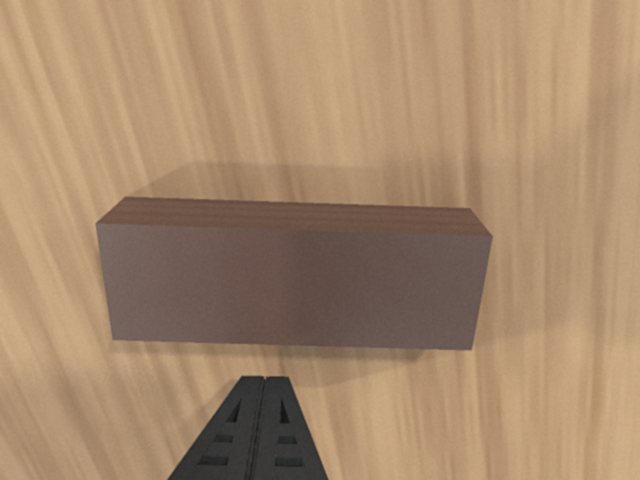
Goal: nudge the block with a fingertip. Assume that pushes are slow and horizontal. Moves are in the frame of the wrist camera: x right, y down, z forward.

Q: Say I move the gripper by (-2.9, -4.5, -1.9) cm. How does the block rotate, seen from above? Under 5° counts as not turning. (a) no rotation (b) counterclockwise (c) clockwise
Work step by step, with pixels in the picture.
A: The push goes from (265, 400) to (105, 201).
In the picture, it goes mostly up.
The center of mass is at (295, 272).
The push's line passes left of the center of mass.
Pushing up, left of the center of mass, turns it clockwise.
Answer: c
